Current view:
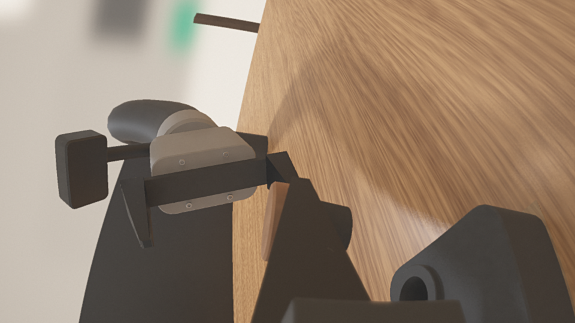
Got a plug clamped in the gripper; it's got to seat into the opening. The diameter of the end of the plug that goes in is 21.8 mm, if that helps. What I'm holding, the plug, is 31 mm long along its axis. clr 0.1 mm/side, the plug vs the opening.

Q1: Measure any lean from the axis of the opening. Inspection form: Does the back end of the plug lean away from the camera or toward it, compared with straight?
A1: The back end leans 4° away from the camera.
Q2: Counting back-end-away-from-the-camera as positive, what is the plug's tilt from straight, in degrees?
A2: 4 degrees
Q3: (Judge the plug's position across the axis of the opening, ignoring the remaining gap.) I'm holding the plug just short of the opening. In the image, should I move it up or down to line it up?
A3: down
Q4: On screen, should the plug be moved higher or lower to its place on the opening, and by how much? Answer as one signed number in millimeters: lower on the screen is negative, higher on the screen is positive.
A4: -26.9 mm
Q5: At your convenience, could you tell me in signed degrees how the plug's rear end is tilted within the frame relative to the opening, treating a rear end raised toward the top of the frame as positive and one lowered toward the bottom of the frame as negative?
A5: -2°
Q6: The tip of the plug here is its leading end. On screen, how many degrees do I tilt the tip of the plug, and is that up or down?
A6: 2°, down
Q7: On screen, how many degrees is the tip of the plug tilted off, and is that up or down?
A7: 2°, up
